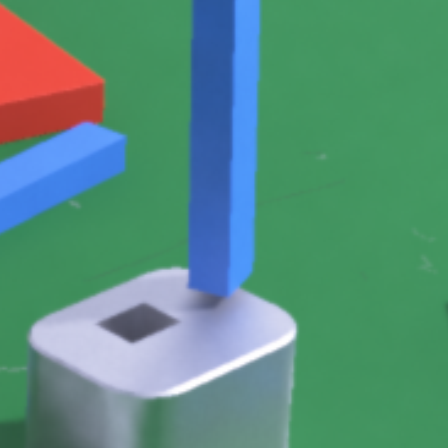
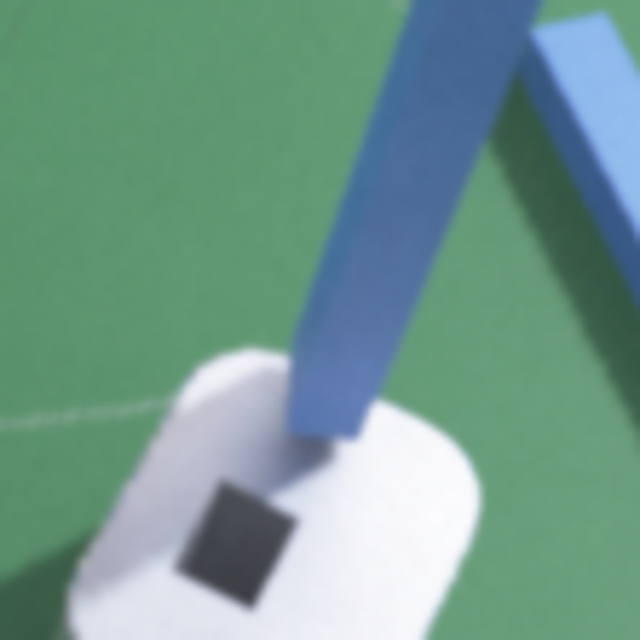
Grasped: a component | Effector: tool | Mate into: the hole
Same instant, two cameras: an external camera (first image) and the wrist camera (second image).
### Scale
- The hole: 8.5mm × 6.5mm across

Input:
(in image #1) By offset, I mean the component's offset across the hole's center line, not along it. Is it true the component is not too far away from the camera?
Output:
No

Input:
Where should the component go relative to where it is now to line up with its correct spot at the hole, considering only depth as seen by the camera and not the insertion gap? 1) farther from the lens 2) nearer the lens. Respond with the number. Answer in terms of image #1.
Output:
2

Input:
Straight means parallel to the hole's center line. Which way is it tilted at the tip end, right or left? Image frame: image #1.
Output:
right

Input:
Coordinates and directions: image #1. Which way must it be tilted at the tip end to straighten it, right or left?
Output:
left

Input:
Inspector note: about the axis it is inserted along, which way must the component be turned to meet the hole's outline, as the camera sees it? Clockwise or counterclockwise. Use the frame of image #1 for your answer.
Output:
clockwise

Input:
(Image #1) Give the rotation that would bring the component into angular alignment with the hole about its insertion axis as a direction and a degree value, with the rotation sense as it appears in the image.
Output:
clockwise 21 deg

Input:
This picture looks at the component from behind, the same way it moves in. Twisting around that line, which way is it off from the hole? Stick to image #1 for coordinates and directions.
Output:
Counterclockwise.

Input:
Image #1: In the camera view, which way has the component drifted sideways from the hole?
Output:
To the right

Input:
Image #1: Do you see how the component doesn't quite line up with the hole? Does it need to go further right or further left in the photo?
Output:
It needs to go further left.

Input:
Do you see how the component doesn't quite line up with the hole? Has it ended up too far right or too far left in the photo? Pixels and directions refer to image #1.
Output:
It's ended up too far right.
